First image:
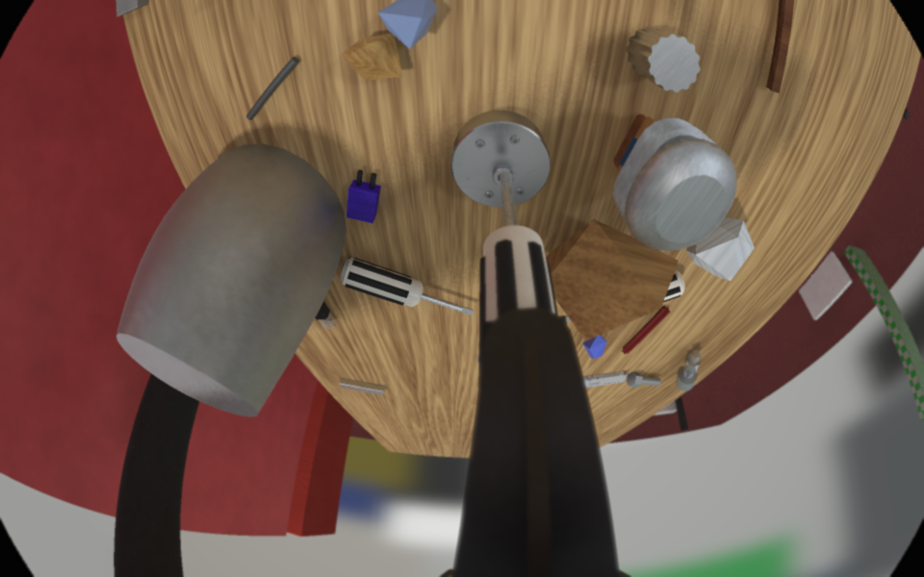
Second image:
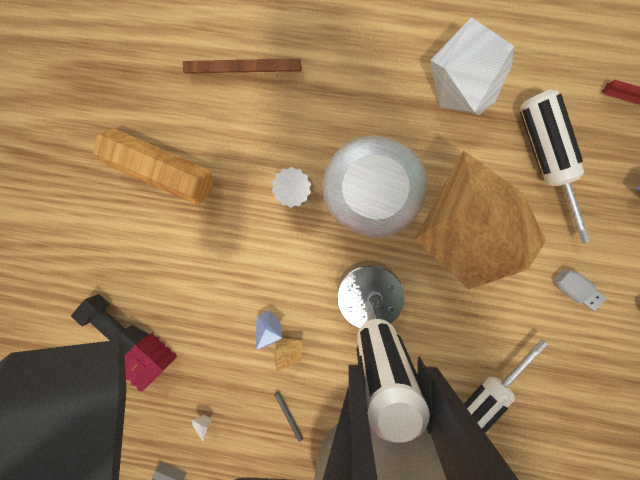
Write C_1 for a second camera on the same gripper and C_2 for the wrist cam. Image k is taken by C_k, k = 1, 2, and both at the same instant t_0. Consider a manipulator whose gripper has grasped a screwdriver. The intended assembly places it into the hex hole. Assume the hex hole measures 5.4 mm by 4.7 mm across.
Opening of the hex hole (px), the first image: (503, 177)
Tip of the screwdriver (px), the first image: (504, 175)
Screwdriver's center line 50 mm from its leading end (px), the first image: (513, 255)
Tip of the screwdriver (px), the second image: (367, 304)
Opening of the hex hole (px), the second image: (375, 300)
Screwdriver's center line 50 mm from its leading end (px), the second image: (378, 341)
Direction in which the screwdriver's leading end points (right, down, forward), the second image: [0.07, -0.14, 0.99]
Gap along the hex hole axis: 8 mm
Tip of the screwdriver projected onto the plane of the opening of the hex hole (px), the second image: (366, 299)
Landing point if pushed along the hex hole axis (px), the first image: (503, 167)
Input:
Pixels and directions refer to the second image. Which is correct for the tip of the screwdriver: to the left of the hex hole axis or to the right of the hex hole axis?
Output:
Left
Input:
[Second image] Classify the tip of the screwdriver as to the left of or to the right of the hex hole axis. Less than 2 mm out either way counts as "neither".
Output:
Left
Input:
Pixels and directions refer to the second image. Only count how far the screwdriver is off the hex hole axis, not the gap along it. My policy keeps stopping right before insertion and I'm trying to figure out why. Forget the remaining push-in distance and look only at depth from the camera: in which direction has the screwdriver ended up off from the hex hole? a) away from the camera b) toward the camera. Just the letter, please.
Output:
b
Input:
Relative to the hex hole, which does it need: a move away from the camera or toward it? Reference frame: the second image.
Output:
away
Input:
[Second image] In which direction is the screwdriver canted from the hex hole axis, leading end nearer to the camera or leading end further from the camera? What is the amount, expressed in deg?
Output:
0°
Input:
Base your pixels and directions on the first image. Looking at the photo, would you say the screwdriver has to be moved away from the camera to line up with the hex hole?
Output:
Yes
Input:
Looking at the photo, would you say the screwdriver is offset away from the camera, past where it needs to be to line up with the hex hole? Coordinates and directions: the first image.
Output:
No
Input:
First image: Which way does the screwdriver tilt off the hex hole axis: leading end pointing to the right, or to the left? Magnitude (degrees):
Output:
0°
